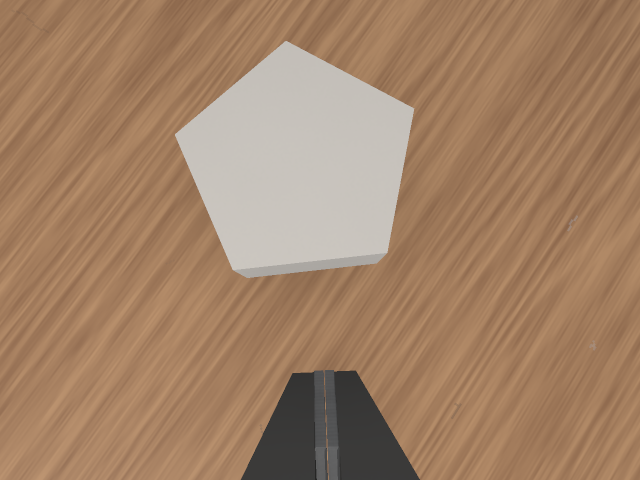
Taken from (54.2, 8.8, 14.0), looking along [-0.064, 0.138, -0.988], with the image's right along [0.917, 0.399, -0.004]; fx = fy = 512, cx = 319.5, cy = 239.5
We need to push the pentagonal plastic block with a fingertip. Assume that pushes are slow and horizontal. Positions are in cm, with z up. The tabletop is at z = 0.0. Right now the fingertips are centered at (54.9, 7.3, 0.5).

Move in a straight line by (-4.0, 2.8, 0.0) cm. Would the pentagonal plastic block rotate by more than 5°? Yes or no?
Yes

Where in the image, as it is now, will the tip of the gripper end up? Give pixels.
(228, 225)

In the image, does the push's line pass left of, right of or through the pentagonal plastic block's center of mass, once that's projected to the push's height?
Left of it

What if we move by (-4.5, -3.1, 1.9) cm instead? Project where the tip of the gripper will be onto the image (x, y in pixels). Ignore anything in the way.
(78, 447)
